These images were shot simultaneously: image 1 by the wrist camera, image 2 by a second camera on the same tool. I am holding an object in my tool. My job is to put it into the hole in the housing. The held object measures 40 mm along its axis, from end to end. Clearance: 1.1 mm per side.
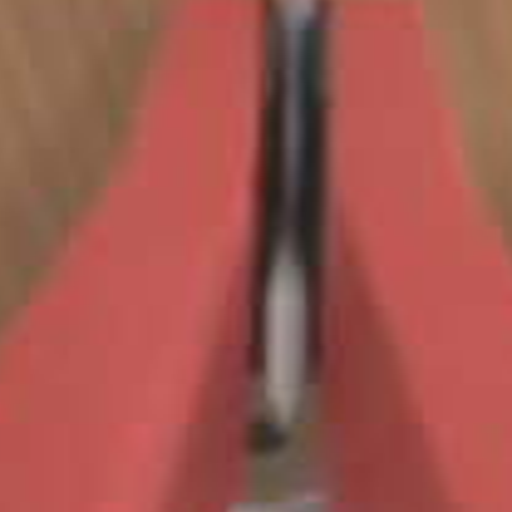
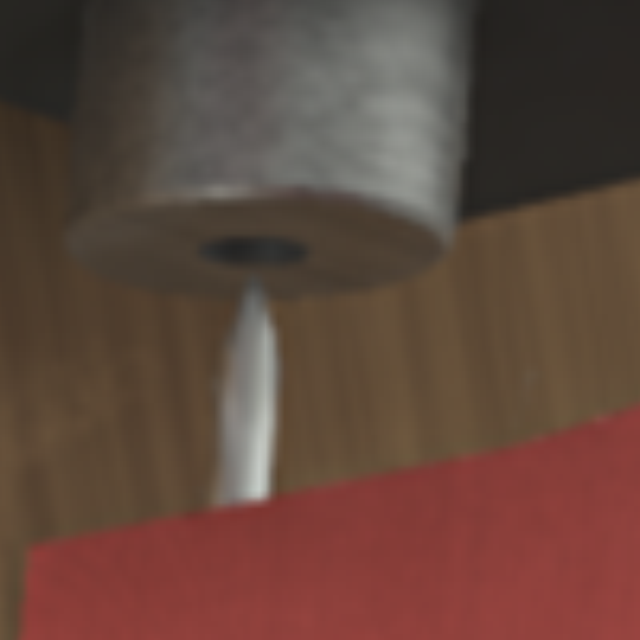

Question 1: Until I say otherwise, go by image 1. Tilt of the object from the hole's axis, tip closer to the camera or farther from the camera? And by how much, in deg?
0 degrees
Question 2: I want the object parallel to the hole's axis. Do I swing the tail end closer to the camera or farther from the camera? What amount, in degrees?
0 degrees
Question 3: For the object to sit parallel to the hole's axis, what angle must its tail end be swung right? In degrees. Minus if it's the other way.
0
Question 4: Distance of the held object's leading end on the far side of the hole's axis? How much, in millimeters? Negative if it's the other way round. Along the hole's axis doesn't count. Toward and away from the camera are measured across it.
-2
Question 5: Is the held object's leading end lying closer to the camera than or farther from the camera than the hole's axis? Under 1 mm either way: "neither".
Closer
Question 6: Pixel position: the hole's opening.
[257, 435]
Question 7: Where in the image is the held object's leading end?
[281, 431]
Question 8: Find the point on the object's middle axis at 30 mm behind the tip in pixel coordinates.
[293, 75]
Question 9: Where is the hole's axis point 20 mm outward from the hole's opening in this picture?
[264, 206]
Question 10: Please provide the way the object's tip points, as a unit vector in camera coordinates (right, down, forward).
[-0.01, 0.95, 0.32]
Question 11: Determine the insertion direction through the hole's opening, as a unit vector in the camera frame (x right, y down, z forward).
[-0.01, 0.95, 0.32]
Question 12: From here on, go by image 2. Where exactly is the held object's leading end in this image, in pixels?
[254, 276]
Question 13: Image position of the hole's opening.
[253, 251]
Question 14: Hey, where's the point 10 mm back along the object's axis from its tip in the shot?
[235, 494]
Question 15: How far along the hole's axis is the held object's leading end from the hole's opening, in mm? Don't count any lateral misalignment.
2 mm
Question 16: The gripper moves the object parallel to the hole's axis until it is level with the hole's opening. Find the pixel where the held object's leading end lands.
[258, 233]
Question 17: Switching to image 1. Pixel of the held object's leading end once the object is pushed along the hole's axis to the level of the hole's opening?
[280, 453]
